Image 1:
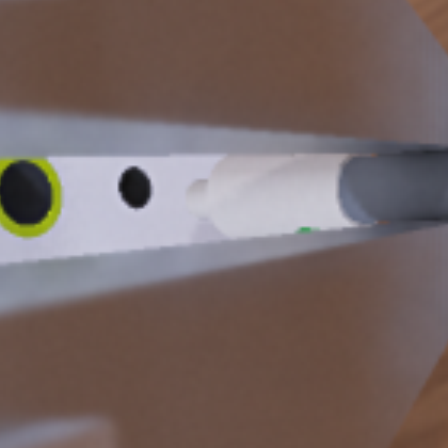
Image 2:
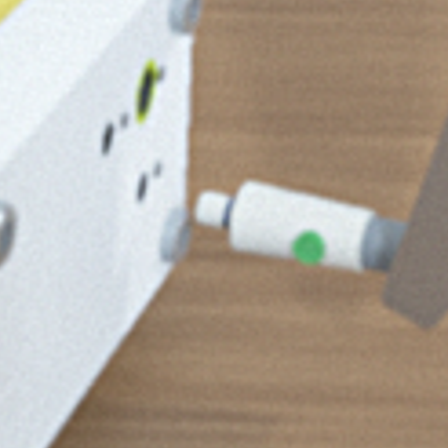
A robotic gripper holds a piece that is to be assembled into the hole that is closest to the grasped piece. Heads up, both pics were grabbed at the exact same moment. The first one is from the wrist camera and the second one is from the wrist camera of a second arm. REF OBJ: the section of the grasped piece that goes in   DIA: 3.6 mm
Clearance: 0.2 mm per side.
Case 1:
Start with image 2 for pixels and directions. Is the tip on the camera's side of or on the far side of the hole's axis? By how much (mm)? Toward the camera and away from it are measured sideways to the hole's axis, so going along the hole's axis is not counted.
1 mm to the camera's side
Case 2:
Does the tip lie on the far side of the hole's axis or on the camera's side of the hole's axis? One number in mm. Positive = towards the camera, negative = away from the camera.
+1
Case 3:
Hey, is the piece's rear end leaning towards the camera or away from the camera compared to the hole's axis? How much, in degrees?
2.6° towards
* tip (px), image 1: [199, 199]
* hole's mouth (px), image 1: [135, 187]
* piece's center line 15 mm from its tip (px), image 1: [323, 191]
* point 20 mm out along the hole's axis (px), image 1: [297, 167]
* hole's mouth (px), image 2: [142, 187]
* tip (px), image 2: [202, 207]
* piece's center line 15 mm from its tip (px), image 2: [328, 234]
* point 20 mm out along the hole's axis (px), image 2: [310, 220]
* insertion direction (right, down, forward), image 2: [-0.91, -0.19, 0.38]
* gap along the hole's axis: 8 mm
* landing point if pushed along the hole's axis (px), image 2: [137, 194]
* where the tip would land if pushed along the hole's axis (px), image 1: [138, 206]
